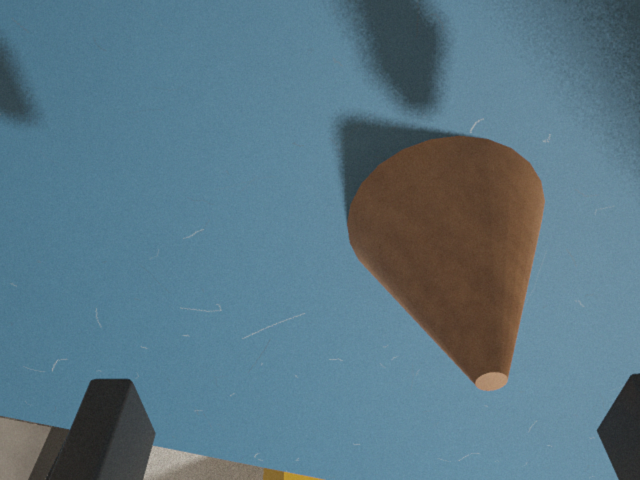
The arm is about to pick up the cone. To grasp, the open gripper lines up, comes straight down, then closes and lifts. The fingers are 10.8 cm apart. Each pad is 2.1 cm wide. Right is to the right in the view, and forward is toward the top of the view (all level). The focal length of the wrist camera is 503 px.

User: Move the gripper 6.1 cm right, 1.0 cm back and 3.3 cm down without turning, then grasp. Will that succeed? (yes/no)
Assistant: yes
